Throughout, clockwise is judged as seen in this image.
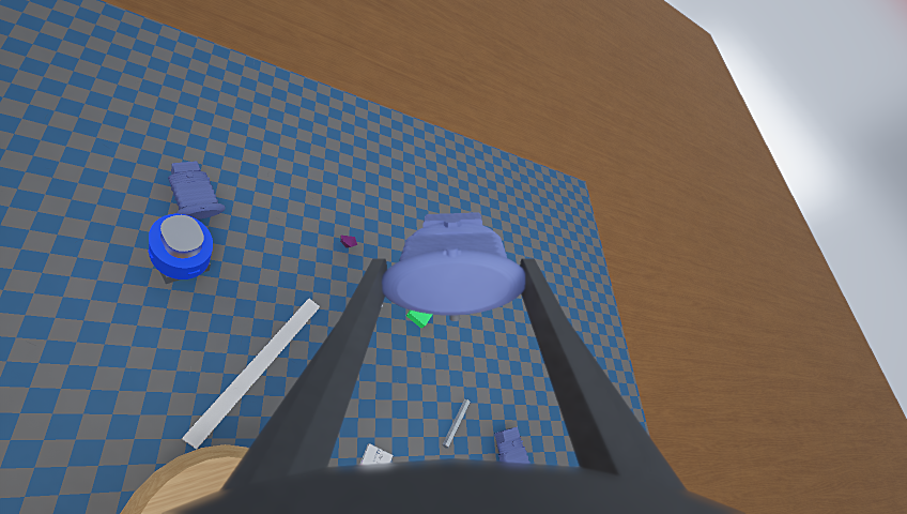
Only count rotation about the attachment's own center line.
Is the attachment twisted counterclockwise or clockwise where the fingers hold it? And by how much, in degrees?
2° counterclockwise
